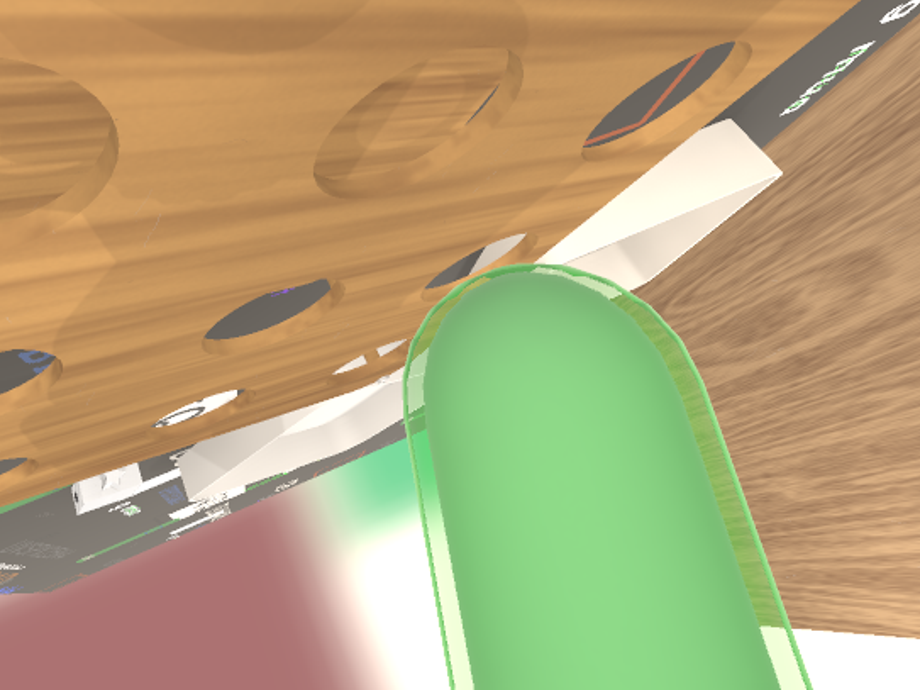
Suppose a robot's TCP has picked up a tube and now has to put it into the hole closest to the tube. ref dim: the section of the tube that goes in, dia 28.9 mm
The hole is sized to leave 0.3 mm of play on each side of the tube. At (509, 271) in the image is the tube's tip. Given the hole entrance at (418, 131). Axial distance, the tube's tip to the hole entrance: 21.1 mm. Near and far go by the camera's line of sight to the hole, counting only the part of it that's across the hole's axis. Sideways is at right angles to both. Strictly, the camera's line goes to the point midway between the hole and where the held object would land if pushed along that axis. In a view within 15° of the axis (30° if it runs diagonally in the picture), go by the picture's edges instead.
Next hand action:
Swing the tube's rear end 18 degrees right, pivoting on its tip. Then push it straight in.
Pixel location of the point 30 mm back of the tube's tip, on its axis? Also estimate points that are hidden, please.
(588, 579)
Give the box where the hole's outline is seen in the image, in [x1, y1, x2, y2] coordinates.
[313, 46, 523, 198]
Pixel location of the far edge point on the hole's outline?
(442, 168)
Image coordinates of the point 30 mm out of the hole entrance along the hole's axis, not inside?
(555, 344)
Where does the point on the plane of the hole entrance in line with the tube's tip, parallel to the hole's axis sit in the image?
(418, 130)
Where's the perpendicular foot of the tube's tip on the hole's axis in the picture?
(508, 272)
